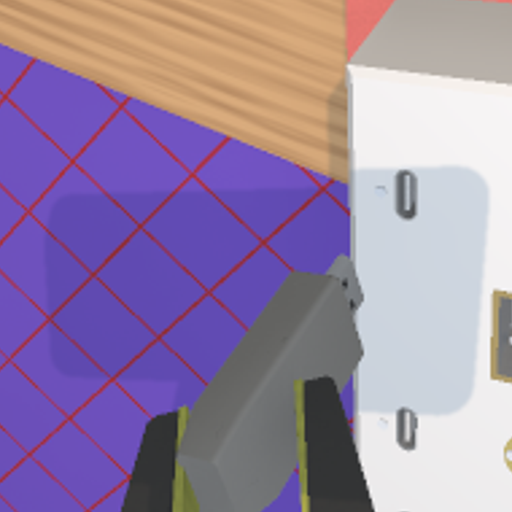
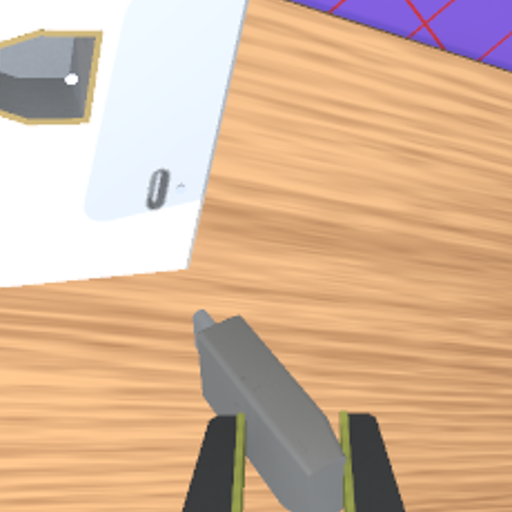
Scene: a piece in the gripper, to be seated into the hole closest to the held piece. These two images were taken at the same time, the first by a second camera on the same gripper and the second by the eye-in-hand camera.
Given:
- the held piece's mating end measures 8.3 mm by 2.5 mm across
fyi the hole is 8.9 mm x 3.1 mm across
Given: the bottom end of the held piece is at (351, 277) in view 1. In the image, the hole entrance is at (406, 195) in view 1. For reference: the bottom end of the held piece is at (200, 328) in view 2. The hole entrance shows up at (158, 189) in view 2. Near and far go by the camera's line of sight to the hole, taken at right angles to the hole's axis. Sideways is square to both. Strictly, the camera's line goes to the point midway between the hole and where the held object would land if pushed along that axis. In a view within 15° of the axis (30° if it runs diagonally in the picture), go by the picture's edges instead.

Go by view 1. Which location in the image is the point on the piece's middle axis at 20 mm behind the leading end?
(281, 381)

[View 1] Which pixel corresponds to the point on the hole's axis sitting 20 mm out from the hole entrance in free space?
(370, 263)

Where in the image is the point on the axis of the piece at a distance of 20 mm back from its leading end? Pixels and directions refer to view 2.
(262, 407)

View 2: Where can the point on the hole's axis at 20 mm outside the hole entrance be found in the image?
(189, 262)

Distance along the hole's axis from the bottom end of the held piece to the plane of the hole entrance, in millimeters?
30.6 mm

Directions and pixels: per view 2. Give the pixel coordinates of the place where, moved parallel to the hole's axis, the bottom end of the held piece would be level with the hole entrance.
(151, 210)

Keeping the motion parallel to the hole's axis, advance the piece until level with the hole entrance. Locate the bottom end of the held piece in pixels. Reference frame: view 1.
(408, 169)

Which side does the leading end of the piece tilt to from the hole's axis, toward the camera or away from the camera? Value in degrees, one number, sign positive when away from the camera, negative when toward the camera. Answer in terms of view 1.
-11

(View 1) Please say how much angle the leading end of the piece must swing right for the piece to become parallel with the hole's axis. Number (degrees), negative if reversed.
-4

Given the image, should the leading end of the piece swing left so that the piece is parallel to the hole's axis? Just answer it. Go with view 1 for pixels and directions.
yes

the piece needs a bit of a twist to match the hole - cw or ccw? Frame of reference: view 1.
cw

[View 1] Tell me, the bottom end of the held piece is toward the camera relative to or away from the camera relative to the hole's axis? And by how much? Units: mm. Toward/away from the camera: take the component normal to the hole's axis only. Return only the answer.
toward, 4.6 mm

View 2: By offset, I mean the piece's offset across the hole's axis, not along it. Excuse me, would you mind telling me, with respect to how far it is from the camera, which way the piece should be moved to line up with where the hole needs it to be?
Nearer the camera

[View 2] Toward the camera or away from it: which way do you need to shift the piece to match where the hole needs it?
Toward

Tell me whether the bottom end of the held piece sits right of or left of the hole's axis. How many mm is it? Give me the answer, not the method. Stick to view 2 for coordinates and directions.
left, 2.5 mm

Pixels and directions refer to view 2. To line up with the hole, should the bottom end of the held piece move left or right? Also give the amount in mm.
right, 2.5 mm

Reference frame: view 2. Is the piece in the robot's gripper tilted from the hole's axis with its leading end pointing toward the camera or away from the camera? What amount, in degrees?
away, 4°

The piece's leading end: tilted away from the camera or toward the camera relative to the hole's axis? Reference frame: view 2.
away
